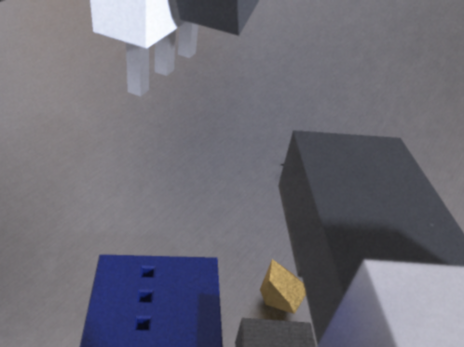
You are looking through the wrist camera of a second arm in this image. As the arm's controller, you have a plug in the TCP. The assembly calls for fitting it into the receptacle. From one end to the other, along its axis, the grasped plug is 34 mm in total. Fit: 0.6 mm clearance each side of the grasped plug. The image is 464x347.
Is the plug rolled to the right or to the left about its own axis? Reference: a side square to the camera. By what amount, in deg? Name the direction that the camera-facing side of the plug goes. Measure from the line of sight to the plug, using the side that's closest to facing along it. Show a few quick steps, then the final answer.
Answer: Across its bottom, its midline runs from (158, 69) to (170, 73)
Square to the camera, that would run from (157, 70) to (171, 71)
So it's rolled about 30° to the left
So: Left, 30 deg
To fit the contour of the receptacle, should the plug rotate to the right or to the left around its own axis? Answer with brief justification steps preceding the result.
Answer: Across its bottom, its midline runs from (158, 69) to (170, 73)
Matched to the receptacle, that would run from (157, 70) to (171, 71)
So it's rolled about 28° to the left
So: Right
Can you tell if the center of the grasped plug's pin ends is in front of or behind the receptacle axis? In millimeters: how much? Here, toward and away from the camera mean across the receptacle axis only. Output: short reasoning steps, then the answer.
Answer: Bottom at (164, 71), receptacle at (145, 295)
Gap along the axis ≈ 86.6 mm
Pushed straight in, it lands at (166, 279)
Its miss has a component of 15.2 px away from the viewer
Scale that way ≈ 2.06 px/mm
Offset = 15.2 / 2.06 = 7.4 mm
So: Behind, 7.4 mm
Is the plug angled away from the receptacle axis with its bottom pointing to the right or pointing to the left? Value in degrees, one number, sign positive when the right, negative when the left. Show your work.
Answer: Bottom at (164, 71)
10 mm back along its center line: (165, 31)
If it were straight, that would be at (163, 30)
The difference has a component of 1.5 px to the right
At about 4.2 px/mm, that's 1.5 / 4.2 = 0.4 mm
Its rear end leans asin(0.4 / 10) = 2° that way, so its bottom points to the left
So: -2
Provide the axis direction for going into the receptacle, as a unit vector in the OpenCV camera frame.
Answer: [-0.01, 0.72, 0.69]
